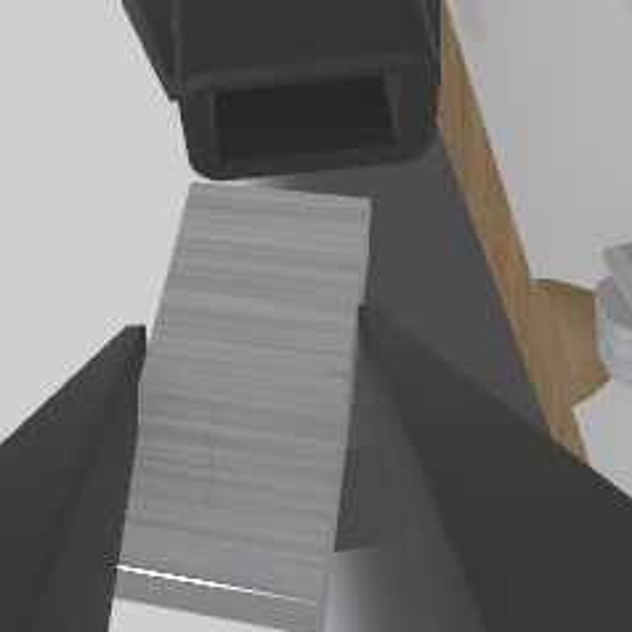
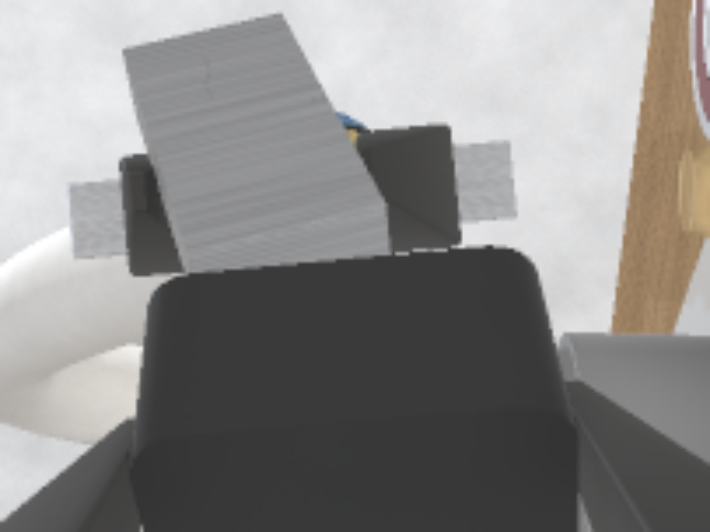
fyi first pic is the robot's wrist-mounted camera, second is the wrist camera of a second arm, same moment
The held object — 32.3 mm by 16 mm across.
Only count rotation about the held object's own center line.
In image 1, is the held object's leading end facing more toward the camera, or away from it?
away
